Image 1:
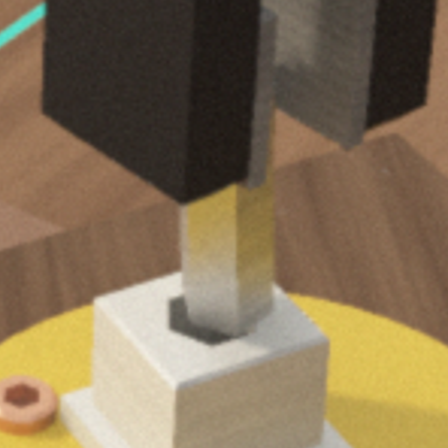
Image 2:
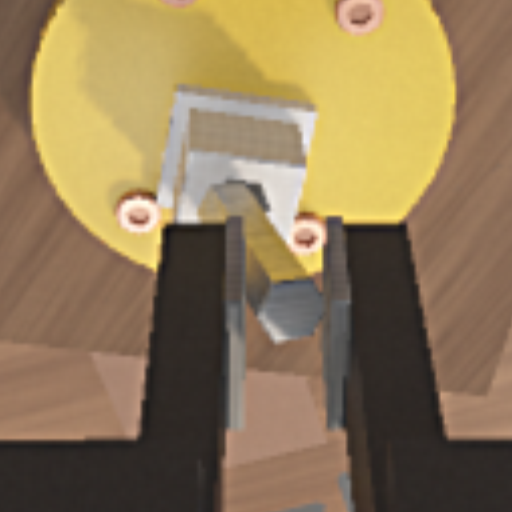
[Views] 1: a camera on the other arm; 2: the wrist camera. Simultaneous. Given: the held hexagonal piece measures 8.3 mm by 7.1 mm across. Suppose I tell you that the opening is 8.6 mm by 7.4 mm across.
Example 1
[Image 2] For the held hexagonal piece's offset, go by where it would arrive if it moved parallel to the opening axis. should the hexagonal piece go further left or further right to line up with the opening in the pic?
further right

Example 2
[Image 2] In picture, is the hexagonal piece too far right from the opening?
No

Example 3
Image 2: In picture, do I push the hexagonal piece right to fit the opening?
Yes

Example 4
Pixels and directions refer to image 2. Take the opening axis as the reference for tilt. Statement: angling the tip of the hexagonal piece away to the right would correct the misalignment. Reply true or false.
true

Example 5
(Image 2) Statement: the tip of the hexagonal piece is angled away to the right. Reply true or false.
false

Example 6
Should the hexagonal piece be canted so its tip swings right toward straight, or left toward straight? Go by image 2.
Right

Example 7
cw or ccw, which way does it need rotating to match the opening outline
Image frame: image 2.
cw

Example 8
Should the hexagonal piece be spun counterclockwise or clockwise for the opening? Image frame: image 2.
Clockwise

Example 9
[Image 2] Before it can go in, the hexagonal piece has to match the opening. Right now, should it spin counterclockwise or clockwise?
clockwise

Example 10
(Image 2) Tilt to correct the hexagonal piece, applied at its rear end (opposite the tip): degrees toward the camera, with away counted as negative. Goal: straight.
-9°

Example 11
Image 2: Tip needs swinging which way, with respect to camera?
Toward the camera.

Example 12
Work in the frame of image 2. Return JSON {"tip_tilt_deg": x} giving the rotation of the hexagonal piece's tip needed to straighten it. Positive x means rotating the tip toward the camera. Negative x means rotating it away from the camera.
{"tip_tilt_deg": 9}
